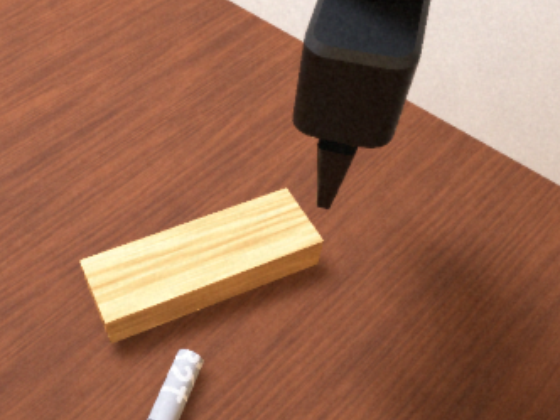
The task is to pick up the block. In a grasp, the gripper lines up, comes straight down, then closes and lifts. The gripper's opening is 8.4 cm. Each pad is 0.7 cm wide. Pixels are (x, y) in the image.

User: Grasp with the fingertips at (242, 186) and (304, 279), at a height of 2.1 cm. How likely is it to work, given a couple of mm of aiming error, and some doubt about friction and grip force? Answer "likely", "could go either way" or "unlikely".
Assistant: likely
